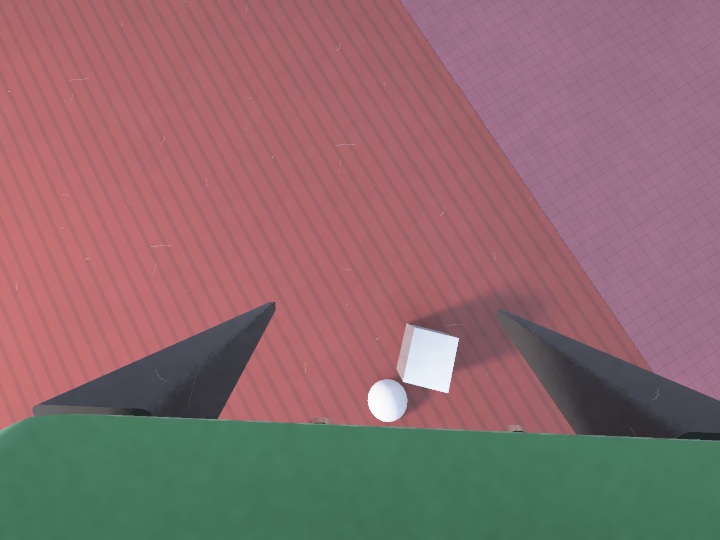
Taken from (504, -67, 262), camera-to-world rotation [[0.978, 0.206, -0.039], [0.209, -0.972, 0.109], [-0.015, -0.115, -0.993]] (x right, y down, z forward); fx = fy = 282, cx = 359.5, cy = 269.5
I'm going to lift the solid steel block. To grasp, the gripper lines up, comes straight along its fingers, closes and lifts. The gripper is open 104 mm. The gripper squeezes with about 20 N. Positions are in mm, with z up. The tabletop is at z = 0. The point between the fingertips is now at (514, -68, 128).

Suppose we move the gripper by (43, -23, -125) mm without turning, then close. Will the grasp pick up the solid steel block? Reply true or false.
true
